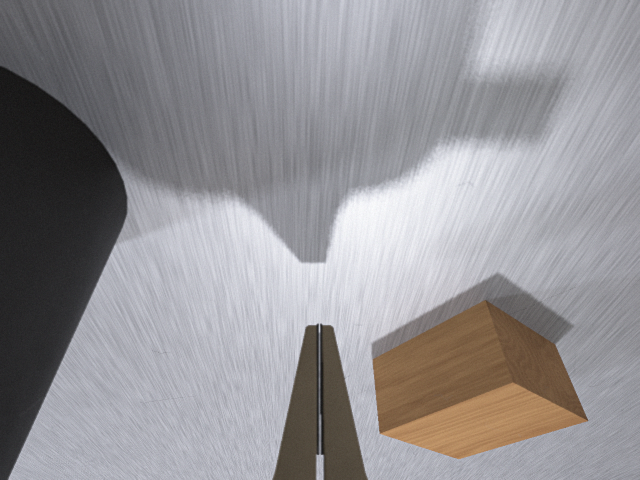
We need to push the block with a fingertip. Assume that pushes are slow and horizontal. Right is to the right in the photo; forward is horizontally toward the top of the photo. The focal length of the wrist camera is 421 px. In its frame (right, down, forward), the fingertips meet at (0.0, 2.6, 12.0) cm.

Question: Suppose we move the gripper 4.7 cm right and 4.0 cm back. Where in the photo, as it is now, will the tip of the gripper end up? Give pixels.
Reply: (451, 391)

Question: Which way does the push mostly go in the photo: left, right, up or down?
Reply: right

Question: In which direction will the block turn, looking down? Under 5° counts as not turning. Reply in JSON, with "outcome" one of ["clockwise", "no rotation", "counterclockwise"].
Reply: {"outcome": "no rotation"}
